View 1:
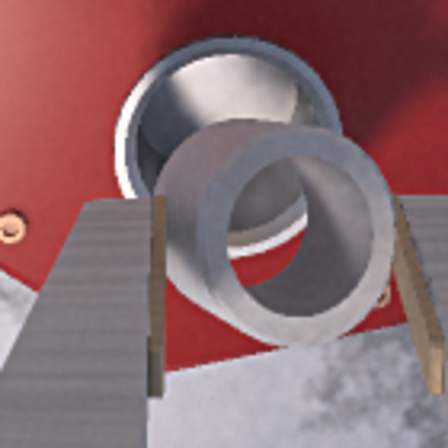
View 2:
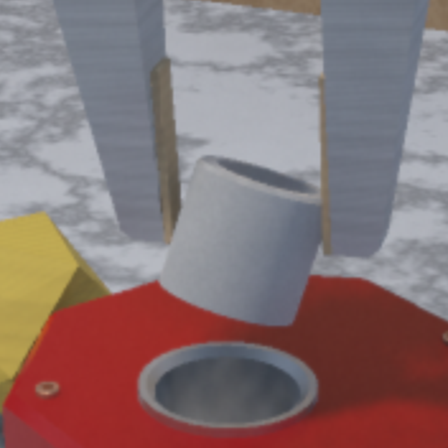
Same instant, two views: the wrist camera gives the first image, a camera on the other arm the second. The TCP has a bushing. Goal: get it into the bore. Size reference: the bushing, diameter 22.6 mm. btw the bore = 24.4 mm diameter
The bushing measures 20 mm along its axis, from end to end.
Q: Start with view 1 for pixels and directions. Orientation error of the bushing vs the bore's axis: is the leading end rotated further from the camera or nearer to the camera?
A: further
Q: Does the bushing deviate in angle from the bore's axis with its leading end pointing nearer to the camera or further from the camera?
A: further
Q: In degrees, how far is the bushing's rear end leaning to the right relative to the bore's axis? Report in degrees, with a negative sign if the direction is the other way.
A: +16
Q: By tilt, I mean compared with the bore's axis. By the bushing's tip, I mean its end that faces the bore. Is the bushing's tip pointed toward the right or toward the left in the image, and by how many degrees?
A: Toward the left, 16°
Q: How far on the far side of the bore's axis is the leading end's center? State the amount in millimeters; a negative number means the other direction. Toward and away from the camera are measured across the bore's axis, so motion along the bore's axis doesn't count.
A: +1.9
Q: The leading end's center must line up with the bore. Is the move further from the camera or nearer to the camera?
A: nearer
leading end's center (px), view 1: (242, 214)
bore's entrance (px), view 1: (229, 148)
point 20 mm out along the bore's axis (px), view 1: (246, 212)
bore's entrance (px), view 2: (227, 383)
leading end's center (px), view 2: (226, 300)
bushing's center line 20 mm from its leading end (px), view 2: (266, 179)
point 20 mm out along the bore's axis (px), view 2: (230, 273)
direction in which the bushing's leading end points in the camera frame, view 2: [-0.26, 0.89, 0.38]
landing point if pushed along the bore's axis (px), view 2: (223, 388)
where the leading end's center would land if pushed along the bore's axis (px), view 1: (229, 163)
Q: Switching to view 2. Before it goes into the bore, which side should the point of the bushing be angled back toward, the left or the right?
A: It should be angled back toward the right.
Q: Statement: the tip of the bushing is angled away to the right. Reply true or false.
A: false
